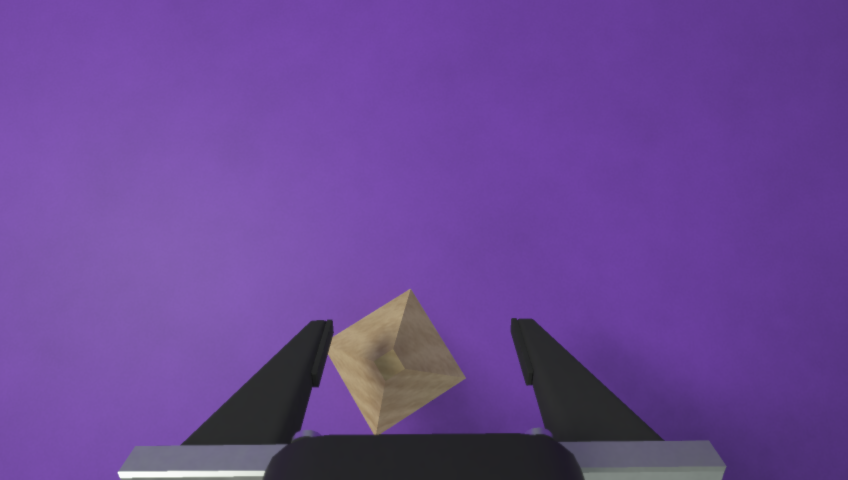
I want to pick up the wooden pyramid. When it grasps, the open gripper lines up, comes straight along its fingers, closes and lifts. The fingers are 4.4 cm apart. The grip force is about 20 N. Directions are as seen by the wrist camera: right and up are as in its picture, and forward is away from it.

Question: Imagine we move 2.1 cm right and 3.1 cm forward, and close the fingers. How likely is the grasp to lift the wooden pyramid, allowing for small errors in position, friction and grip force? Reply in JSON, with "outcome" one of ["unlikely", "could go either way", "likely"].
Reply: {"outcome": "unlikely"}
